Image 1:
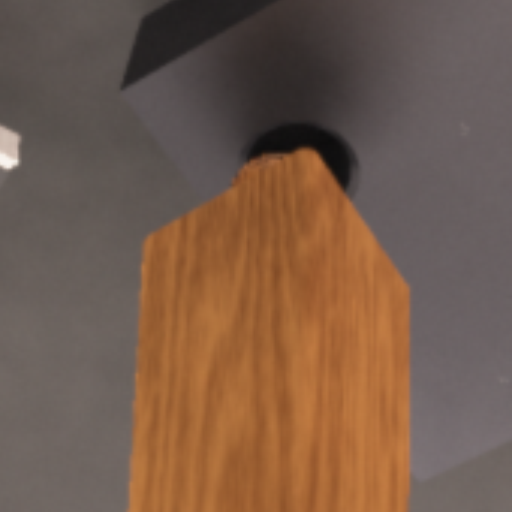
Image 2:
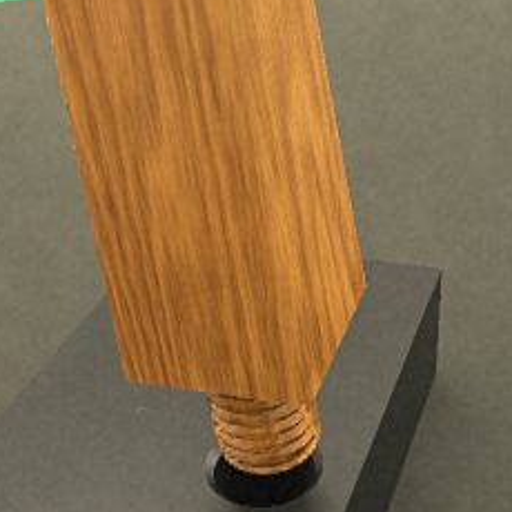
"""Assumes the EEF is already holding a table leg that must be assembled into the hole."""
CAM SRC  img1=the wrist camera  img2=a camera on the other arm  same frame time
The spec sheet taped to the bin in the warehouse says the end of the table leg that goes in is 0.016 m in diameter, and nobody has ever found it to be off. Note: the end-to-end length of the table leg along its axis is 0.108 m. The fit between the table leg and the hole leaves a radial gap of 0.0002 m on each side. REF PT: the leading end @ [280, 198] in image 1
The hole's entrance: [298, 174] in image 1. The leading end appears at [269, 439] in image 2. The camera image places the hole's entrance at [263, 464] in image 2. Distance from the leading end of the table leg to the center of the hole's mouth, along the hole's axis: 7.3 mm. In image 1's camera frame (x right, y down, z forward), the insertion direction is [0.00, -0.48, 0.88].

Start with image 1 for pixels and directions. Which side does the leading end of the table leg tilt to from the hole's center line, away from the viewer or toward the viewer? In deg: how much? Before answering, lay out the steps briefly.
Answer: If it were straight, the table leg would be seen about 31° from end-on
It's seen about 26° from end-on
Its back end leans 31 - 26 = 5° toward the viewer, so its leading end points away from the viewer
So: 5 degrees away
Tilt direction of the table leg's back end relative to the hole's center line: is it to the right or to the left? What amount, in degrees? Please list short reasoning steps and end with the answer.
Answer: Leading end at [280, 198]
50 mm back along its center line: [274, 388]
If it were straight, that would be at [266, 415]
The difference has a component of 6.6 px to the right
At about 8.51 px/mm, that's 6.6 / 8.51 = 0.8 mm
Its back end leans asin(0.8 / 50) = 1° that way, so its leading end points to the left
So: 1 degree right
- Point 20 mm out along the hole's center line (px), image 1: [295, 245]
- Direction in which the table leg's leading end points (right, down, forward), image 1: [-0.02, -0.41, 0.91]
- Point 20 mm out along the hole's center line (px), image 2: [253, 366]
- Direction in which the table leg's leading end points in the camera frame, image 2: [0.19, 0.76, 0.62]
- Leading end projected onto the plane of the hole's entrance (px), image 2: [272, 473]
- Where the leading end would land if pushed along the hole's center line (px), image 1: [281, 174]
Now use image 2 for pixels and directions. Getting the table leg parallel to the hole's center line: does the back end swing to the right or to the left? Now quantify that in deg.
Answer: 4 degrees right
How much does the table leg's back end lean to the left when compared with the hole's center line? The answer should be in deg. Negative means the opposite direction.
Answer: 4
